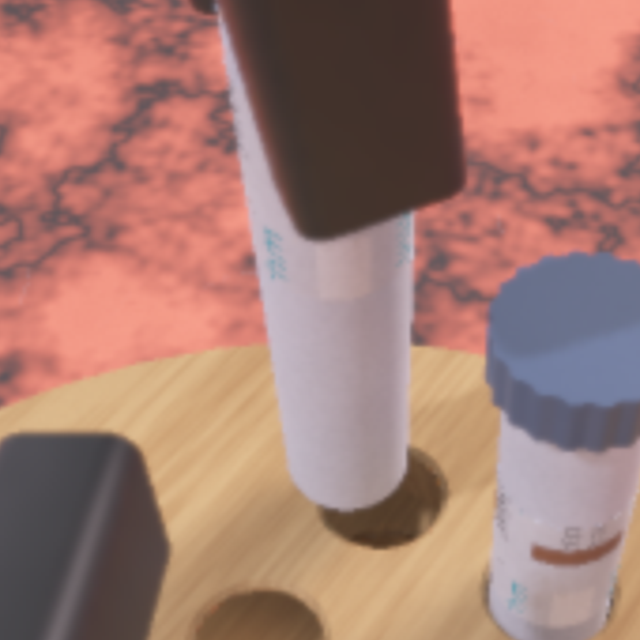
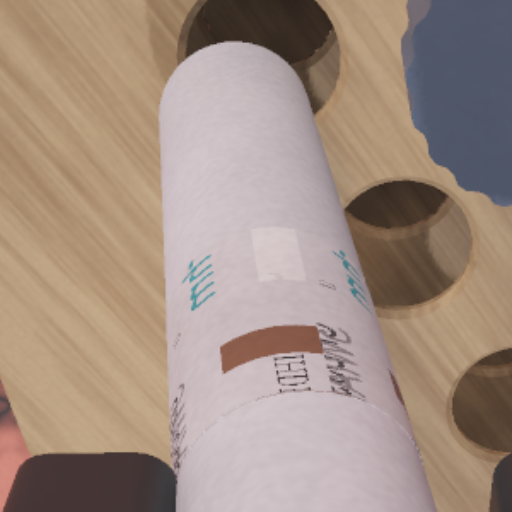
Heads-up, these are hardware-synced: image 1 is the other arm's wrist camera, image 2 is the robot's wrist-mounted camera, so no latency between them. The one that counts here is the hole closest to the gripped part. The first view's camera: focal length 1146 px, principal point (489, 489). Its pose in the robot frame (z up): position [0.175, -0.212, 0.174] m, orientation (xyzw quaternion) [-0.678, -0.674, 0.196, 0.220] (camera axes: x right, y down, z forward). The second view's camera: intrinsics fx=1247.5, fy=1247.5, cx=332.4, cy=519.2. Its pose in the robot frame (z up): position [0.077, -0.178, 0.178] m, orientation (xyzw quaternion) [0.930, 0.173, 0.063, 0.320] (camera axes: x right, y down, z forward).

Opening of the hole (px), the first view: (382, 494)
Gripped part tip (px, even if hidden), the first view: (347, 460)
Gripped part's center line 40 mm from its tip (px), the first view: (336, 269)
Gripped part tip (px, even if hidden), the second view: (234, 115)
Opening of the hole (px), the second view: (262, 62)
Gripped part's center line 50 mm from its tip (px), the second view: (276, 355)
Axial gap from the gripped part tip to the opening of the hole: 6 mm
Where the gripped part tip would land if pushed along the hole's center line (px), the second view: (237, 95)
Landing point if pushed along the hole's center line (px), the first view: (351, 485)

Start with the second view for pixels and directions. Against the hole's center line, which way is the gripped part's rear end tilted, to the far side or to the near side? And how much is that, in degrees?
Near side, 1.4°

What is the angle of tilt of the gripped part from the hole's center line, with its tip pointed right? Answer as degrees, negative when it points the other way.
-6.5

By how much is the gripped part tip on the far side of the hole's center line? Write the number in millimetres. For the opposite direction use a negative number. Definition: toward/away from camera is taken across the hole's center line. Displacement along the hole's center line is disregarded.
+4

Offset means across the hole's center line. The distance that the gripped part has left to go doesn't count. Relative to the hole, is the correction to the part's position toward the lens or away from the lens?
Toward the lens
